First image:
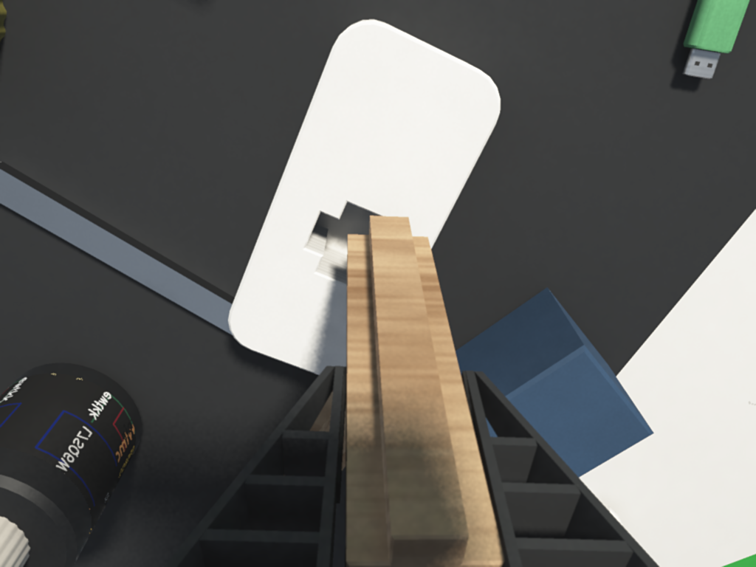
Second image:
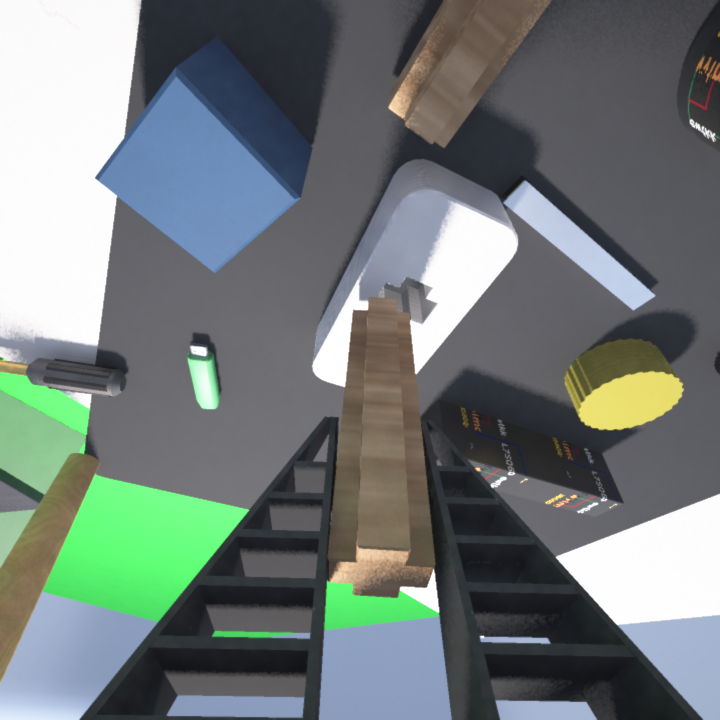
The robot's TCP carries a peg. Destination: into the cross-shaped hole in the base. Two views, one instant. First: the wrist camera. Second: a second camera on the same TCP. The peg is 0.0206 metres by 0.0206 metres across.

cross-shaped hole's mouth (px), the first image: (350, 246)
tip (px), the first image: (386, 251)
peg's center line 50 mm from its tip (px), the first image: (400, 379)
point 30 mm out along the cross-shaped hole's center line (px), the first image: (346, 292)
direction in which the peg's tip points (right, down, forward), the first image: [-0.04, -0.53, 0.85]
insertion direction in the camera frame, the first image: [-0.01, -0.41, 0.91]
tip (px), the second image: (379, 321)
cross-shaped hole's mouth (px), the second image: (405, 304)
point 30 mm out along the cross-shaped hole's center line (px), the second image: (411, 362)
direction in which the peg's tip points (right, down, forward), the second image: [0.04, -0.62, 0.78]
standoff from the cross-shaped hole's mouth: 8.0 mm
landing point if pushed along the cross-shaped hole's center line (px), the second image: (379, 307)
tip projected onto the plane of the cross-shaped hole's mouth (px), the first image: (386, 240)
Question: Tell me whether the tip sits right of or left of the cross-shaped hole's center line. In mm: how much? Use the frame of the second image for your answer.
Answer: left, 9.9 mm
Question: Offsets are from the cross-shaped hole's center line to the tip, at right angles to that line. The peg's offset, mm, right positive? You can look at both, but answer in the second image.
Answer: -9.9 mm
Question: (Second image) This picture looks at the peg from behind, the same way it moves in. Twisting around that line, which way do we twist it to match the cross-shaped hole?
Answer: Clockwise.
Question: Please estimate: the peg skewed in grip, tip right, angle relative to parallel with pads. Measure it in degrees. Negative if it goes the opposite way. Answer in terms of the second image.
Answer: 2
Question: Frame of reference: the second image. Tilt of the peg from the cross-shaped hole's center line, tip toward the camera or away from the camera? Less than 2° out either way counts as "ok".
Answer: away
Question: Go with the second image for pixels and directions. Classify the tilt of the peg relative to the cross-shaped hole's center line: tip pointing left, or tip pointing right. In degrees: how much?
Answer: right, 1°
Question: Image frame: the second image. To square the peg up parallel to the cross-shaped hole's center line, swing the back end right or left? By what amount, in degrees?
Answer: right, 1°
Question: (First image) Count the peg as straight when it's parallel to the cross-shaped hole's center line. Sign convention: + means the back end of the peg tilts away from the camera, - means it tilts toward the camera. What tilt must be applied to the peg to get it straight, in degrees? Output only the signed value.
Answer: -8
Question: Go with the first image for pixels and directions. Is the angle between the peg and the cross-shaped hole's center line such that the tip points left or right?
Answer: left
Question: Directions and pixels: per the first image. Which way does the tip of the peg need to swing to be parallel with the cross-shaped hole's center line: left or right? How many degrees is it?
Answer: right, 2°
